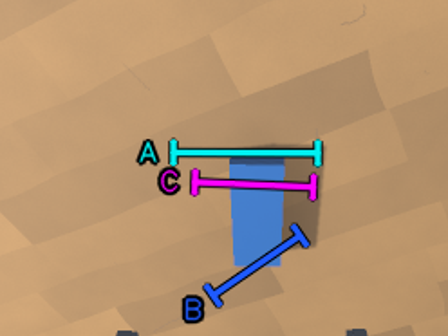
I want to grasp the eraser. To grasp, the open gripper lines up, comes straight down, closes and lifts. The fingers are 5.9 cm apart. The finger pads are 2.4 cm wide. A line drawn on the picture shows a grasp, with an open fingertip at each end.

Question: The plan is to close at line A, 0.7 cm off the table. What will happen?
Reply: It's held firmly, and lifts cleanly.
